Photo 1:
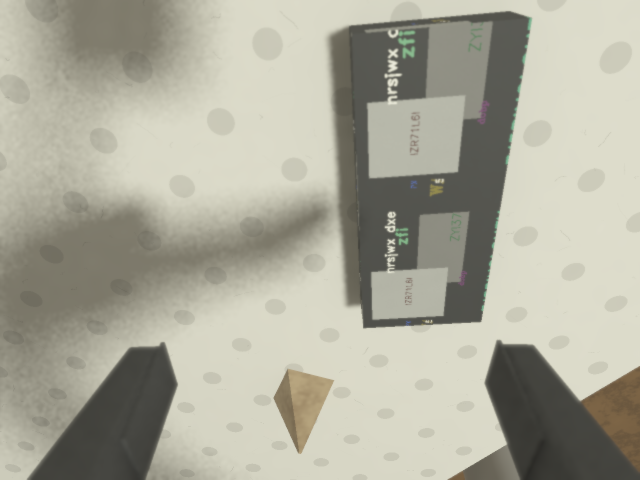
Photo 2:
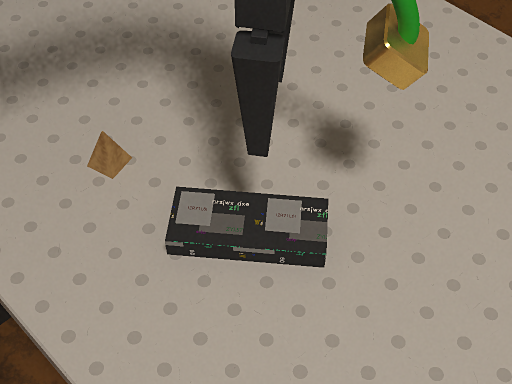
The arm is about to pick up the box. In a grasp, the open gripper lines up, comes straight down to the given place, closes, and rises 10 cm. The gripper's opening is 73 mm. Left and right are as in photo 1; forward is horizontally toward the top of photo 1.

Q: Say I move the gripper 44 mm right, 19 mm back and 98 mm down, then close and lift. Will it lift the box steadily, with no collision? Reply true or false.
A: true

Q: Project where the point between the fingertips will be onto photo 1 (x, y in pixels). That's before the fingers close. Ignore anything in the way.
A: (427, 217)

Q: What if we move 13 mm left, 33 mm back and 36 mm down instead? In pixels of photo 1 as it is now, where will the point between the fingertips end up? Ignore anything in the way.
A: (290, 344)

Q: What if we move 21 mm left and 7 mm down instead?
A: (241, 340)

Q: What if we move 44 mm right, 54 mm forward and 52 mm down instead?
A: (497, 66)

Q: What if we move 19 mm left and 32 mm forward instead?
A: (230, 247)

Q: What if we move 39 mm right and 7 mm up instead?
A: (512, 389)

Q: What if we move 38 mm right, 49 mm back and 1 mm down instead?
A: (458, 473)

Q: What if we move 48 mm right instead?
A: (541, 364)

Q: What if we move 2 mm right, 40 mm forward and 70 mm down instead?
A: (334, 99)
